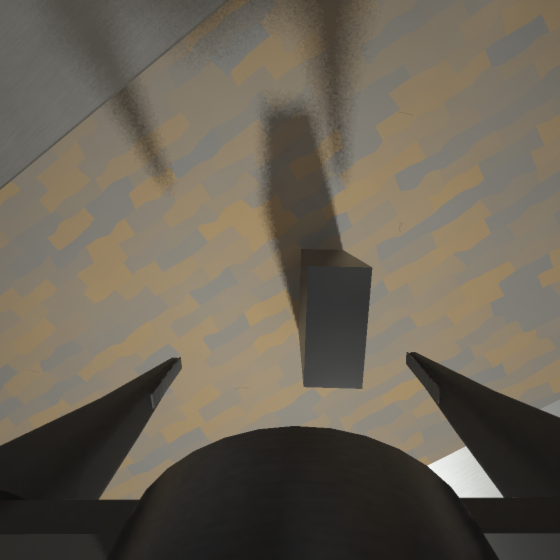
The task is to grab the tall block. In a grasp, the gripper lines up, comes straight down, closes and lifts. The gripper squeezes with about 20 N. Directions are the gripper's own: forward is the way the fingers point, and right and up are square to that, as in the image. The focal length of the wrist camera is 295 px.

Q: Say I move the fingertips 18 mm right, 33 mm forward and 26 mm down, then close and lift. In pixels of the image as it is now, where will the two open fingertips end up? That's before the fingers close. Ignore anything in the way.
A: [239, 376] and [412, 372]

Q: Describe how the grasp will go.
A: The fingers miss it, and close on air.

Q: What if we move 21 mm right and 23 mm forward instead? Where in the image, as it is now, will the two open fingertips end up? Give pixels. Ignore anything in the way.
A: [239, 339] and [431, 334]

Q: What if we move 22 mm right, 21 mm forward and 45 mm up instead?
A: [233, 248] and [441, 241]

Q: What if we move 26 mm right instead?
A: [243, 361] and [471, 356]
